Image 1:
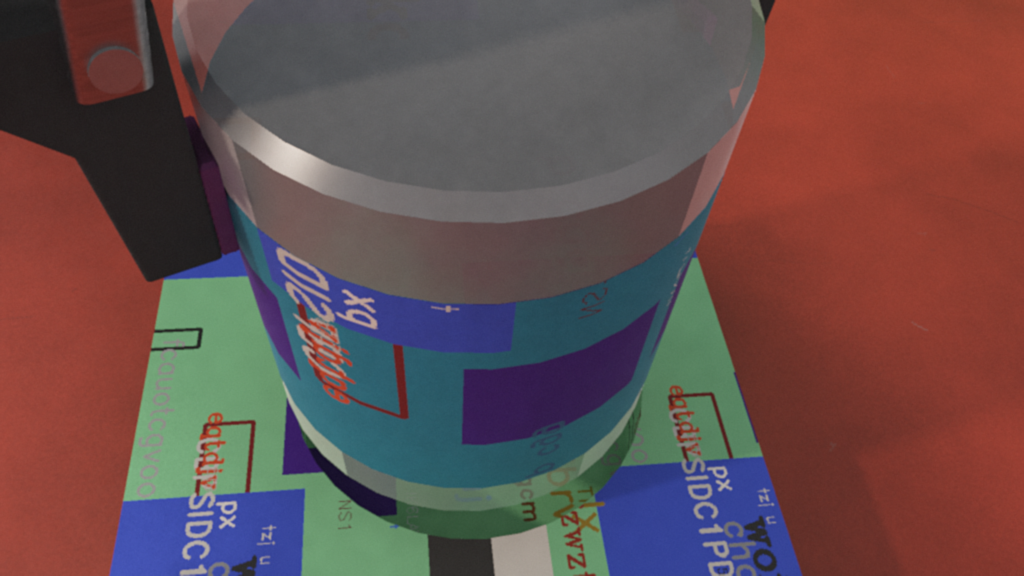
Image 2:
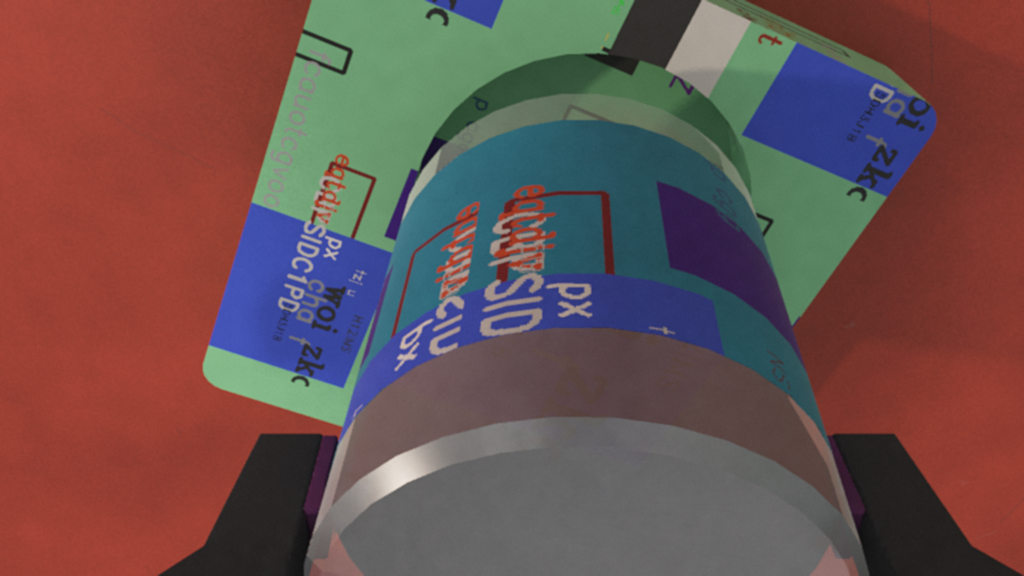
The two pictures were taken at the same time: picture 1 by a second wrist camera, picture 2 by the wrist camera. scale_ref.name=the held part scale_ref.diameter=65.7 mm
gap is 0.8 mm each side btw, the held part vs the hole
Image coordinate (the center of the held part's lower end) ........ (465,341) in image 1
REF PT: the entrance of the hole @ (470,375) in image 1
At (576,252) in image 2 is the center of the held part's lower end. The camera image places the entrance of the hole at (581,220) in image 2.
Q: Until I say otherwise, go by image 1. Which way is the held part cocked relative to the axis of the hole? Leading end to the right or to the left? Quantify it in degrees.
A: 0°
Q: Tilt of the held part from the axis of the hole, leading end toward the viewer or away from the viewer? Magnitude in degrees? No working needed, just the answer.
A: 6° away
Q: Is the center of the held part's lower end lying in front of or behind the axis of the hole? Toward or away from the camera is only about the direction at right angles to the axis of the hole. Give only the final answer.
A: In front
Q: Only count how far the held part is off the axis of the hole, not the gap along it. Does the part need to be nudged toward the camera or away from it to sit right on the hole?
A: Away from it
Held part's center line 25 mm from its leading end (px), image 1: (467,261)
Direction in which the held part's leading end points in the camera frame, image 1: [-0.06, 0.57, 0.82]
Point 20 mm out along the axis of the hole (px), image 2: (588,272)
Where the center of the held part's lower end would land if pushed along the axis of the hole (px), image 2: (572,221)
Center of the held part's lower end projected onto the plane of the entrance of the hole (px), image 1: (463,380)
